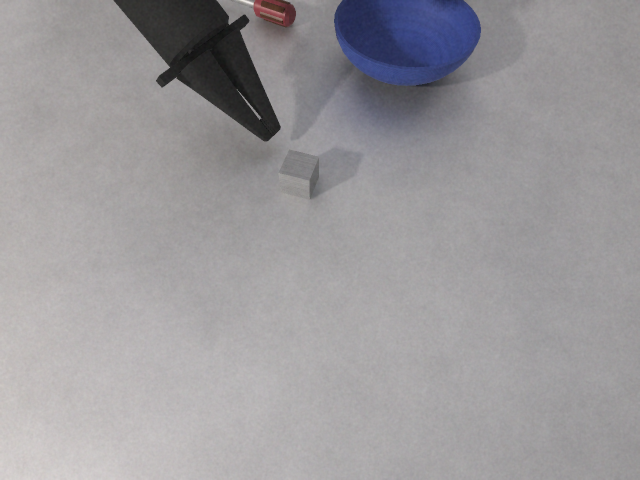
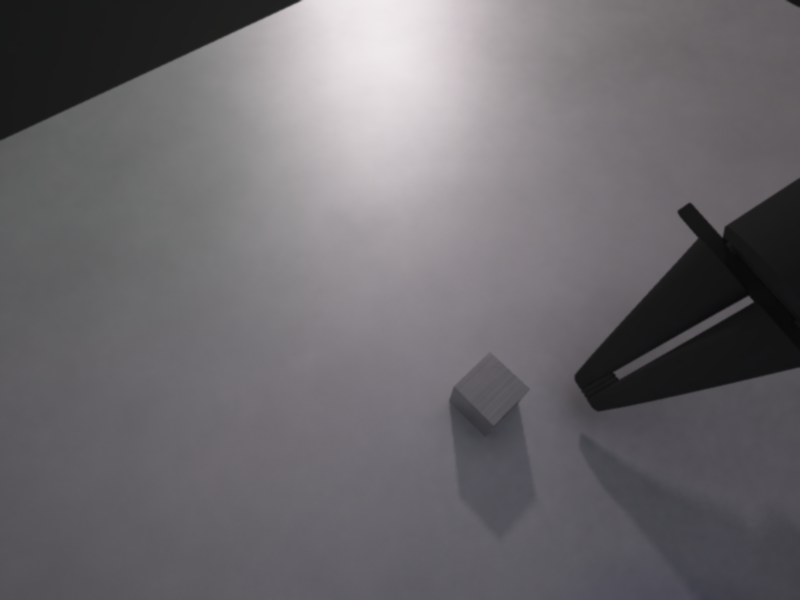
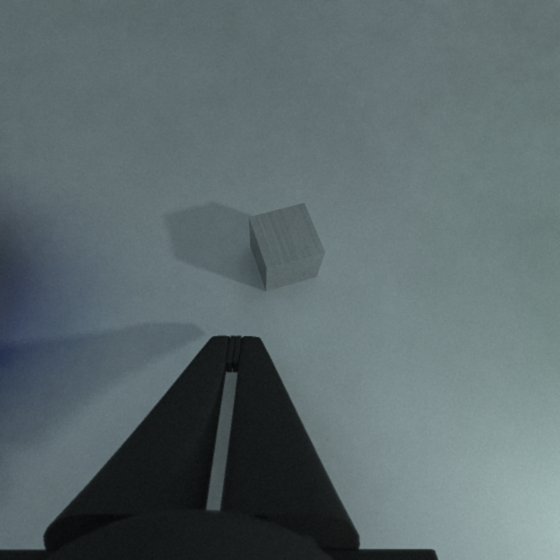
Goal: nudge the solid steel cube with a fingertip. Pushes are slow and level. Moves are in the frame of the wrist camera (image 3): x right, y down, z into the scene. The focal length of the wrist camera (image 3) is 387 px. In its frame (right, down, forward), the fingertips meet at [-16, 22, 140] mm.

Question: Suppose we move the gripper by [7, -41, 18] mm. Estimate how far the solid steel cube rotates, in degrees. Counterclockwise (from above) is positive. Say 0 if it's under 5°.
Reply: -35

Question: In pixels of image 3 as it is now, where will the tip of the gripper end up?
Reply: [257, 232]

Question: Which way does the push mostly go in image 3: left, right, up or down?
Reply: up

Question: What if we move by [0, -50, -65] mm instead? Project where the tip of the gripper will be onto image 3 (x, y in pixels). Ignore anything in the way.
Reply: [198, 136]
